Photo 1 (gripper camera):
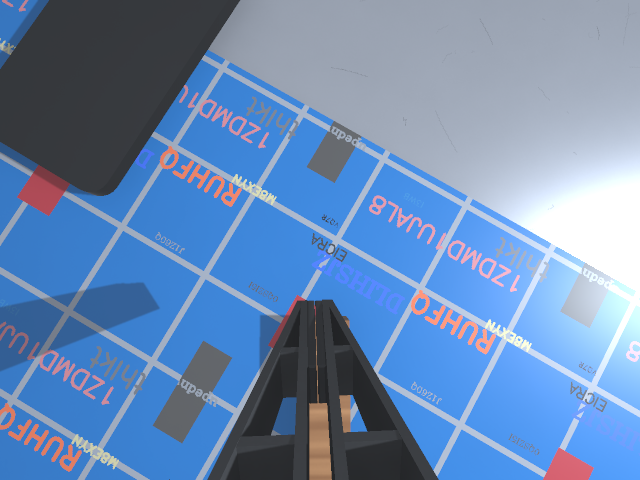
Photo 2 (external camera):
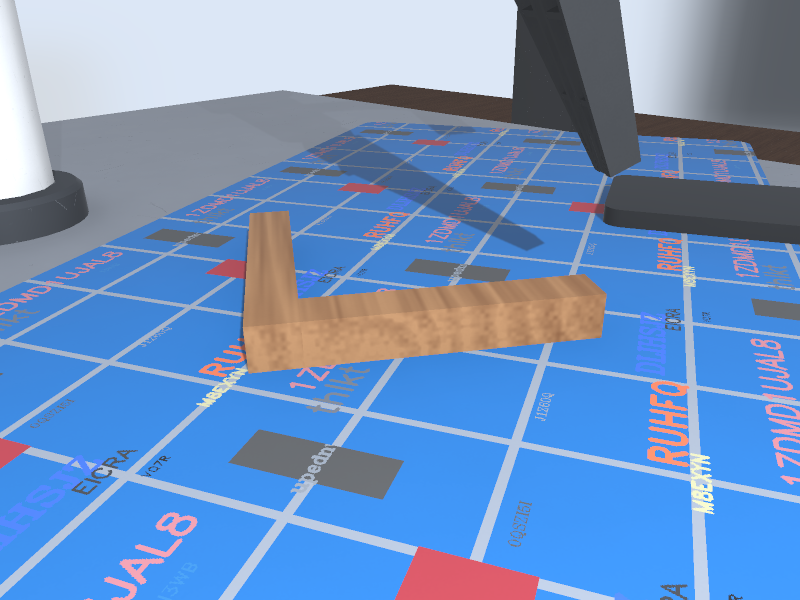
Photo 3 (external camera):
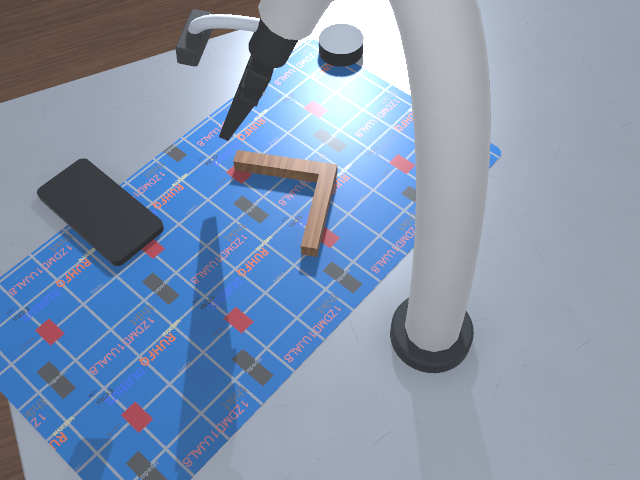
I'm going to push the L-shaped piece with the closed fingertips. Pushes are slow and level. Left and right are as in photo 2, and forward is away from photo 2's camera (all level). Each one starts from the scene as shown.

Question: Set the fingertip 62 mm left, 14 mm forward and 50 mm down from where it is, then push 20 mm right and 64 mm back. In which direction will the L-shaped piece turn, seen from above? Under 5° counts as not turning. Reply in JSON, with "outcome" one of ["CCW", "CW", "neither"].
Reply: {"outcome": "CW"}

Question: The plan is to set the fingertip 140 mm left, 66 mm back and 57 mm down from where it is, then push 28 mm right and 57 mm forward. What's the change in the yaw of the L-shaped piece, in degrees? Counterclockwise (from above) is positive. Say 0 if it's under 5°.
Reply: -14

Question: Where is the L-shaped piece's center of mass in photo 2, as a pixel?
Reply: (349, 294)

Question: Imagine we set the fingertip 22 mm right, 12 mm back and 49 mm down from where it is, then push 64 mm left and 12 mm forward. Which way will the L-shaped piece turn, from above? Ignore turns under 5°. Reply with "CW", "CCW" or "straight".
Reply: straight

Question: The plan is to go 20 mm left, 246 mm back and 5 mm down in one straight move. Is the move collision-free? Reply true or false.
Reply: true

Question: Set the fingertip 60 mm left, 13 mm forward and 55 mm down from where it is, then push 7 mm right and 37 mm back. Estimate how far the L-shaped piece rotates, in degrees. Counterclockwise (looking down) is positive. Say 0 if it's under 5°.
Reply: -13

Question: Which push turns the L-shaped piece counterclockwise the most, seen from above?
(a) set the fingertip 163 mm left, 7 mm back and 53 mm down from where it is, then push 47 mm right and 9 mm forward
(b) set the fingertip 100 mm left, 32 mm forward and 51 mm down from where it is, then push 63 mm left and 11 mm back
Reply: (b)

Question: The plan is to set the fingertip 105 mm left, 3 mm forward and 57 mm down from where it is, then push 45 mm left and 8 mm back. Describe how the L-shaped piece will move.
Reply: It slides along with almost no turn.

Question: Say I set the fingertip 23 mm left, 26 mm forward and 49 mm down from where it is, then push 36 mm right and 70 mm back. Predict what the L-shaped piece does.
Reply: It slides, and turns clockwise by about 15° (seen from above).

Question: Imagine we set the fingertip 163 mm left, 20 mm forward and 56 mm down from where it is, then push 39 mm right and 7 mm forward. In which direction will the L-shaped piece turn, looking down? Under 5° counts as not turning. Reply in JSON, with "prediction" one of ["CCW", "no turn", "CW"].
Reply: {"prediction": "CW"}

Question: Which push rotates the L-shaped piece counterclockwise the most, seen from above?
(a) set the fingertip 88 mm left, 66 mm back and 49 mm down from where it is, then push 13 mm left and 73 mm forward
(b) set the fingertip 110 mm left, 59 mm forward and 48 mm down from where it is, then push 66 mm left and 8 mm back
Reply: (b)

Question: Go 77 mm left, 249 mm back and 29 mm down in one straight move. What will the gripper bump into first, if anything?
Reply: Nothing

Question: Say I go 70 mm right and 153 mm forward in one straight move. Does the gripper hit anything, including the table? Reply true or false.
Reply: false
